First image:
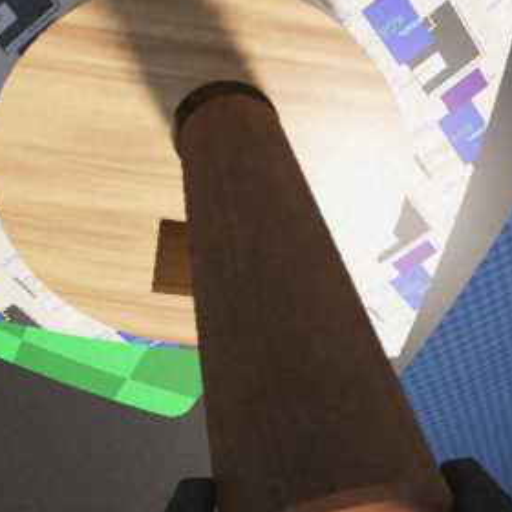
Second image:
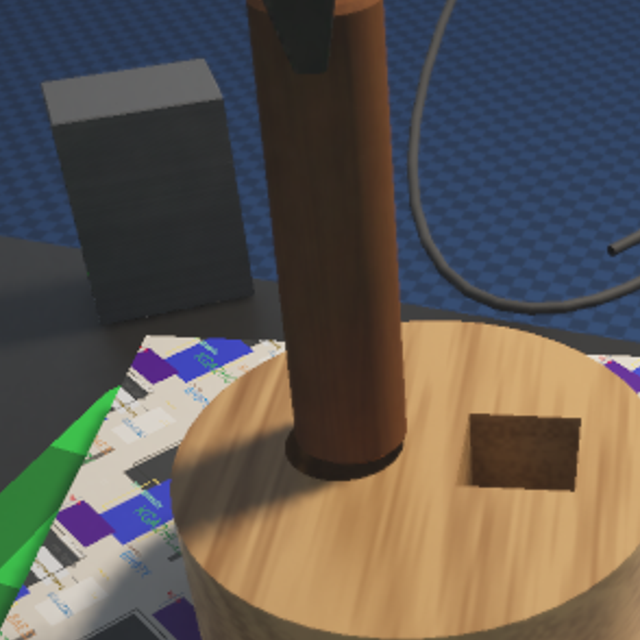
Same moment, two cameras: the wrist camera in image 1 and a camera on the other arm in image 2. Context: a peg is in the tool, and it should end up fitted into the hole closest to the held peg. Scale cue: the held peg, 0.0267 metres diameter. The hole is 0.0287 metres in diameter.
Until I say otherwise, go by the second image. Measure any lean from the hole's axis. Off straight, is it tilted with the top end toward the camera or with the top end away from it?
Top away
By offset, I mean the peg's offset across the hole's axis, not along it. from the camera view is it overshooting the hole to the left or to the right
to the right
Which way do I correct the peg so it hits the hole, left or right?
left
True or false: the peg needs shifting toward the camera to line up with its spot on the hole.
True
